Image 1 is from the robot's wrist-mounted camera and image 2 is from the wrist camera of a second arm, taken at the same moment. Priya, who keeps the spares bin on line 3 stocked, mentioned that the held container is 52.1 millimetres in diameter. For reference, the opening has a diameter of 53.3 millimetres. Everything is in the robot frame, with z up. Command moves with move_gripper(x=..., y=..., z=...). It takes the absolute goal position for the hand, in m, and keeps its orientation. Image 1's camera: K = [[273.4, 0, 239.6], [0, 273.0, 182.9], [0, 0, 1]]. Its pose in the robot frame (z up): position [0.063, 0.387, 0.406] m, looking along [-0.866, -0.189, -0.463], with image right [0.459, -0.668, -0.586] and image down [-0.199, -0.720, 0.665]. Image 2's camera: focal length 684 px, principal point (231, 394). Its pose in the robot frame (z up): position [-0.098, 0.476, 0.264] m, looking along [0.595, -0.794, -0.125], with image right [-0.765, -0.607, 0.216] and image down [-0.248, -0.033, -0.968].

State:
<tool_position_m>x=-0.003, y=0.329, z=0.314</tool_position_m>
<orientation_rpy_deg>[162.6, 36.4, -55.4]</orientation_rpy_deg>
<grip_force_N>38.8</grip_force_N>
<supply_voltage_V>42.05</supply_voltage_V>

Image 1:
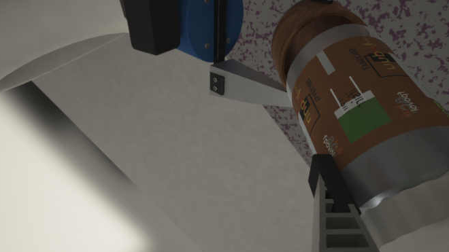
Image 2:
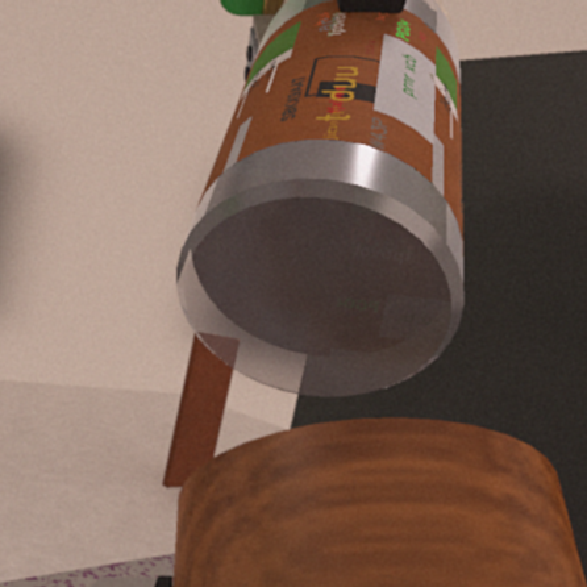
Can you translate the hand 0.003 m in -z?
move_gripper(x=-0.003, y=0.329, z=0.311)
